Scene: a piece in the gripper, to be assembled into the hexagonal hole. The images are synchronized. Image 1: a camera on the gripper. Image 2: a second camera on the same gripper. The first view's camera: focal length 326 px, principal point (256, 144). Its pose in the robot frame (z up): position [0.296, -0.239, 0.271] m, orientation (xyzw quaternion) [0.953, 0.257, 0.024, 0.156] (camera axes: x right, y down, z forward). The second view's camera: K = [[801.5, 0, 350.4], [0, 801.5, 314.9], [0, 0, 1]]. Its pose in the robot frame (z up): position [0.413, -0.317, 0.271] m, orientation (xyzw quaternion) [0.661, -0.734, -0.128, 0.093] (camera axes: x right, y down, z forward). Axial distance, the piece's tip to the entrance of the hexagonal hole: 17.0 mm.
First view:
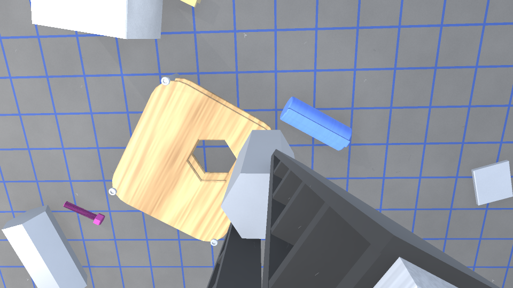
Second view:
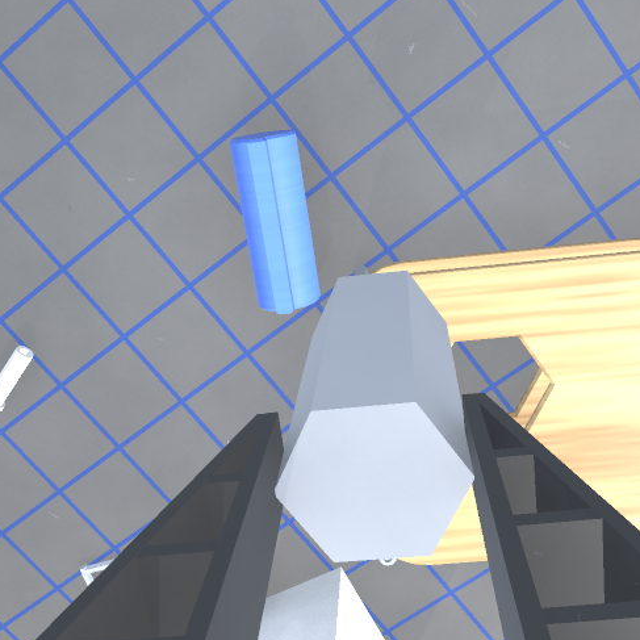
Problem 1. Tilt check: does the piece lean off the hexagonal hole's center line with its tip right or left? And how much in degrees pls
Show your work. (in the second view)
Tip at (379, 329)
50 mm back along its center line: (376, 404)
If it were straight, that would be at (379, 398)
The difference has a component of 4.2 px left
At about 4.2 px/mm, that's 4.2 / 4.2 = 1.0 mm
Its back end leans asin(1.0 / 50) = 1° that way, so its tip points right
=> right, 1°
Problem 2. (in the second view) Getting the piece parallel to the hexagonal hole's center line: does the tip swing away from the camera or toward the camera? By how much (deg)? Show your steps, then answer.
If it were straight, the piece would be seen about 19° from end-on
It's seen about 21° from end-on
Its back end leans 21 - 19 = 2° away from the camera, so its tip points toward the camera
=> away, 2°
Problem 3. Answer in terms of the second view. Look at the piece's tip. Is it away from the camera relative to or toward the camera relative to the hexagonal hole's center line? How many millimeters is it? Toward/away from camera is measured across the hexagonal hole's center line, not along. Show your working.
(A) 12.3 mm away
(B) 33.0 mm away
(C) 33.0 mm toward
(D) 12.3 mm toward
The second view: tip at (379, 329), hexagonal hole at (489, 390)
The first view: tip at (266, 152), hexagonal hole at (212, 161)
Let g be the gap along the axis, d the offset away from the second view's camera, and s the offset to the right in the second view
s ≈ -30.0 mm
In the second view it looks -26.5 mm out along the axis: 0.42 g + 0.9 d + 0.12 s = -26.5
In the first view it looks 33.0 mm across the axis (right is positive): -1.0 d = 33.0
Solving: g = 16.2 mm, d = -33.0 mm
=> C
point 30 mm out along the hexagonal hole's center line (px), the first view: (206, 176)
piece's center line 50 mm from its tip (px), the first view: (264, 179)
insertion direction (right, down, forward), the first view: [0.03, -0.31, 0.95]
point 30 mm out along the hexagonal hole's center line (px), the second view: (503, 431)
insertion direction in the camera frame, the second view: [0.03, -0.31, 0.95]
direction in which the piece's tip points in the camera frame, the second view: [0.05, -0.34, 0.94]
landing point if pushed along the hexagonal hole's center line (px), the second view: (379, 311)
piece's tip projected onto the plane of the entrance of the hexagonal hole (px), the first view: (266, 145)
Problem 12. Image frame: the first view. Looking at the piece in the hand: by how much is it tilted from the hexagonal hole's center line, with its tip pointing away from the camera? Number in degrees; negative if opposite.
1
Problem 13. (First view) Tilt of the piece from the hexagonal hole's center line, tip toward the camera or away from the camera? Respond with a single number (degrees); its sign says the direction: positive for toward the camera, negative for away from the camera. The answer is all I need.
-1
